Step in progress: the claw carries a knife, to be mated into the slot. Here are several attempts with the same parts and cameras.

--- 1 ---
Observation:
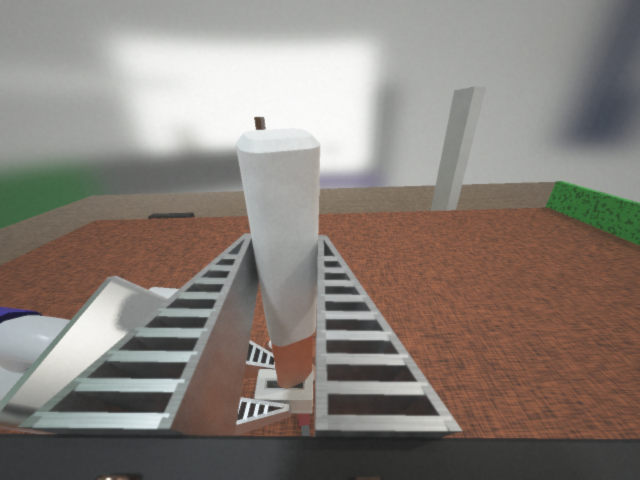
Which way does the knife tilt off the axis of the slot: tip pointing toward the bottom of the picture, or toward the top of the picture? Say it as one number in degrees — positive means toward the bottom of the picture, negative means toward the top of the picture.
10

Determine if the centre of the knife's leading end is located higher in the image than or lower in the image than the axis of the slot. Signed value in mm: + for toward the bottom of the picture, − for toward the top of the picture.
0.3
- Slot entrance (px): (284, 383)

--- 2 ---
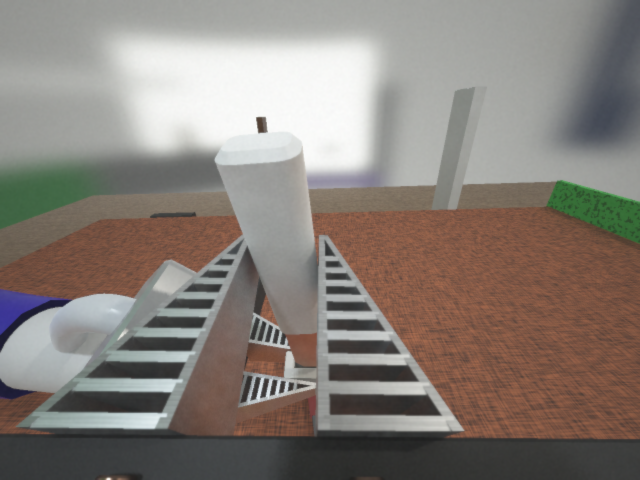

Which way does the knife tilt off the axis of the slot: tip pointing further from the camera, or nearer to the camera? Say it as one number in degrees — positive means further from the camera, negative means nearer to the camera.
-3

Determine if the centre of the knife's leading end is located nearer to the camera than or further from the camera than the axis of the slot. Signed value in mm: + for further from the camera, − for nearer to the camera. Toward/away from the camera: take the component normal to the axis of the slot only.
-1.7
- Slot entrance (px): (311, 364)

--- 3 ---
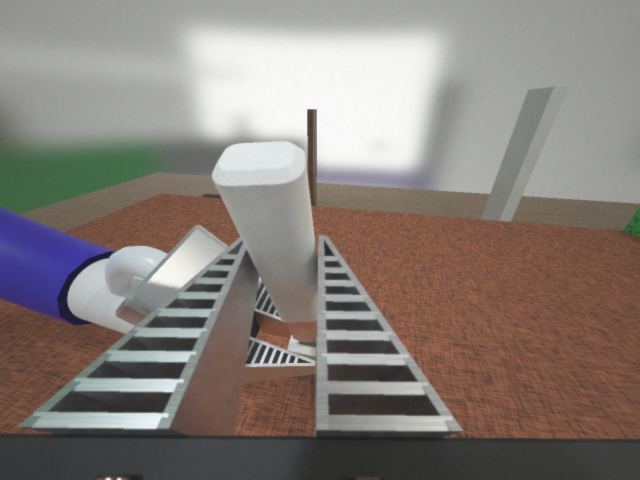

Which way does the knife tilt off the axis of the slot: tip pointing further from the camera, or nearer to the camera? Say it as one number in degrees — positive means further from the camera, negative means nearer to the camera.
4

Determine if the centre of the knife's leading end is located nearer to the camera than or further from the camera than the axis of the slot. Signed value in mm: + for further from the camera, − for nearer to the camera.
0.5
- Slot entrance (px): (314, 343)

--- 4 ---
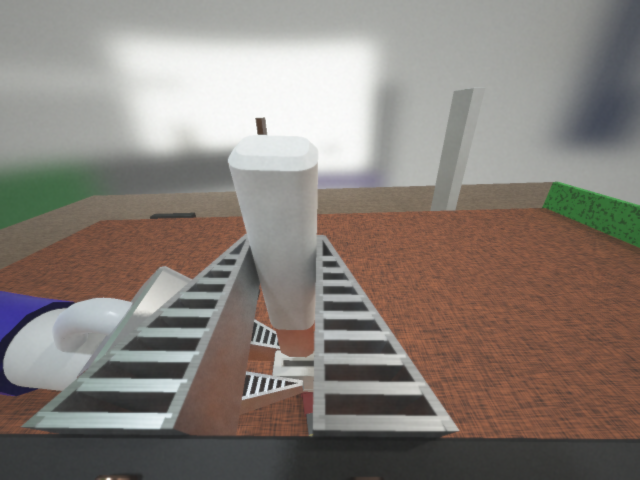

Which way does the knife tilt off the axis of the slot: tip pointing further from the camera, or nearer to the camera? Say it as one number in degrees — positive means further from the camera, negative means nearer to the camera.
0

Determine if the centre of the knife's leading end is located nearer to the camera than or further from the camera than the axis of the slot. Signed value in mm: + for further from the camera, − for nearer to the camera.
0.0
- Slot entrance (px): (298, 362)
